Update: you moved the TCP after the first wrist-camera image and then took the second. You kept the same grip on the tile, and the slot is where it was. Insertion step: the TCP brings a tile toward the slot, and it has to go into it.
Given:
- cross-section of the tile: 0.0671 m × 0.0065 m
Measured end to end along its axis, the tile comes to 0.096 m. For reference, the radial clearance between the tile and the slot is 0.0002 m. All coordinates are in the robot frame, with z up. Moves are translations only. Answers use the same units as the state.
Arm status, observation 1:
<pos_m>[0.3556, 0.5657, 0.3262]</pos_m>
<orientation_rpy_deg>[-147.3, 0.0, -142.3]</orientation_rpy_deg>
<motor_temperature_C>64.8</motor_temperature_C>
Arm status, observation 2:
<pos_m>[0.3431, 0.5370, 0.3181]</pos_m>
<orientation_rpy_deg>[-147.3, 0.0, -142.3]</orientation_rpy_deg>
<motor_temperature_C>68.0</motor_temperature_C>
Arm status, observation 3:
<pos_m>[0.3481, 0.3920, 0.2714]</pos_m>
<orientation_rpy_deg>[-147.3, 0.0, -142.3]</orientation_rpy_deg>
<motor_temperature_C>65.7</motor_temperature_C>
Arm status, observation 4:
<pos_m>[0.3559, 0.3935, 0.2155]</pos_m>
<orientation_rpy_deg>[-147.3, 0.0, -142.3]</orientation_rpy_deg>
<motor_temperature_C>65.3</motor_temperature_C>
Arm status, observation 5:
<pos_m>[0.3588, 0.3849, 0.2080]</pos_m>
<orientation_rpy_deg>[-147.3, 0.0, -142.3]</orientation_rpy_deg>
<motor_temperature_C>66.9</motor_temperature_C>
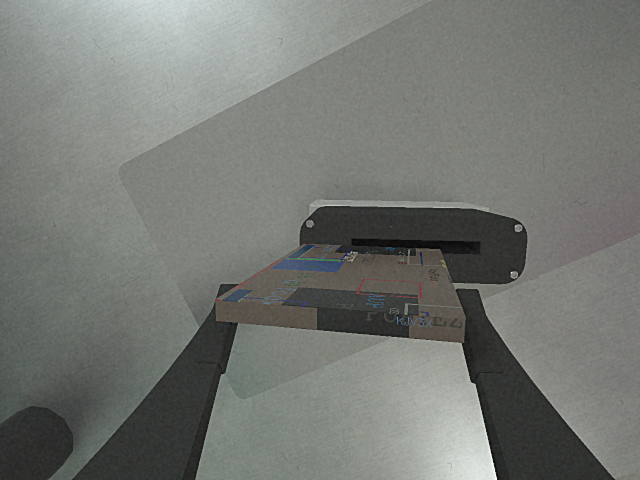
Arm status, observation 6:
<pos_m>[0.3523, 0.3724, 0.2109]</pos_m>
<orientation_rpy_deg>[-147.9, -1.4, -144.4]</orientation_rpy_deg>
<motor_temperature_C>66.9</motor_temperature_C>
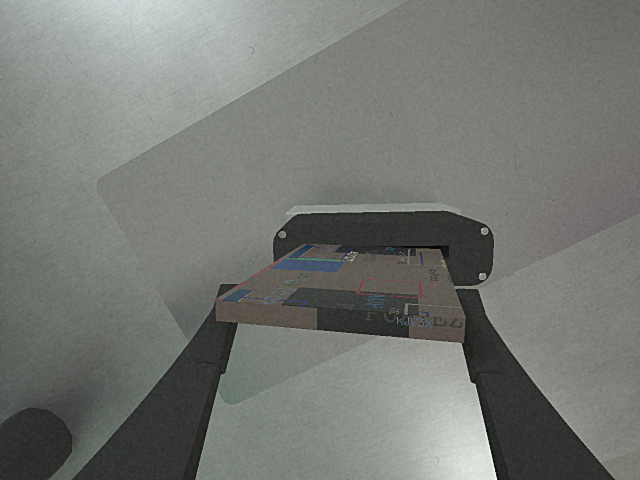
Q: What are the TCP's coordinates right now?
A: [0.3523, 0.3724, 0.2109]
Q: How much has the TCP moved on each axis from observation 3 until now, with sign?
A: [0.0042, -0.0196, -0.0605]
